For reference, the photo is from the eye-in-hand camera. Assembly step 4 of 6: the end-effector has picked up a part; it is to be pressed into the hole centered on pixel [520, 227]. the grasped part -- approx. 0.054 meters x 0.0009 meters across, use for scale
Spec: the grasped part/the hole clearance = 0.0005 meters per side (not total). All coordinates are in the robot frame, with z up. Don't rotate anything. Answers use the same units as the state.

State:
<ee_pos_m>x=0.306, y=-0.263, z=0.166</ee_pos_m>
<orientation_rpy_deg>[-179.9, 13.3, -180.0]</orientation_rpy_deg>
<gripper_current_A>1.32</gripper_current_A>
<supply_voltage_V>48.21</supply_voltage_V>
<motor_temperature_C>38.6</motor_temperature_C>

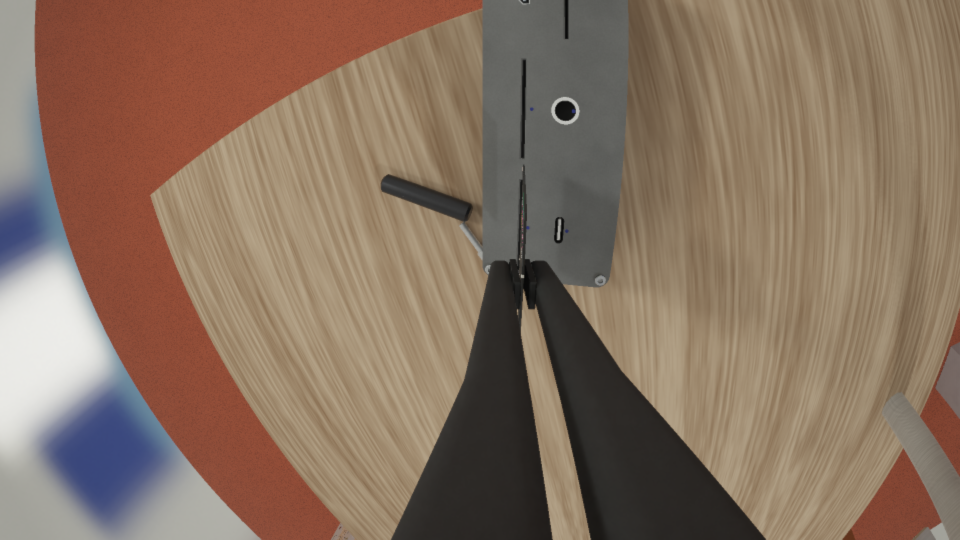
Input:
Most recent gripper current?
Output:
1.32 A
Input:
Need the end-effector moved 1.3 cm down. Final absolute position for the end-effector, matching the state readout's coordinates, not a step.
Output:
x=0.306, y=-0.263, z=0.153
